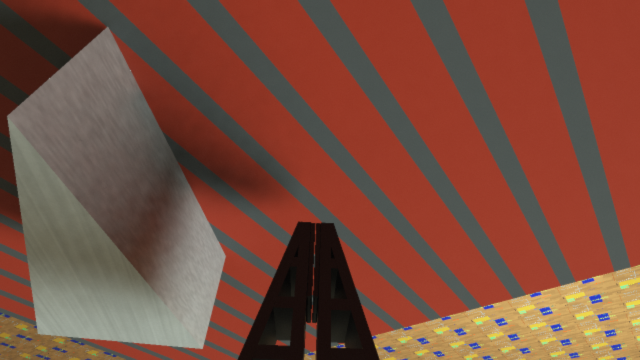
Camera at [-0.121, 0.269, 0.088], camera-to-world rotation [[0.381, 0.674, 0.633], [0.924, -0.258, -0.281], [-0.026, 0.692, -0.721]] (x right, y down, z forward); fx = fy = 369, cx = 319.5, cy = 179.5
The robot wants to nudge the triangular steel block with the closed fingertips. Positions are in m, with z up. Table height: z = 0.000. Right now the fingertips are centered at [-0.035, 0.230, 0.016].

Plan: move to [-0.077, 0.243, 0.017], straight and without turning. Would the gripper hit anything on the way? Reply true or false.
false

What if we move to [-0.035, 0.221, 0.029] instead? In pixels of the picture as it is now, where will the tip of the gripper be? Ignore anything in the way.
[285, 278]

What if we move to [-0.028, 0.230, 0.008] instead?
[324, 231]
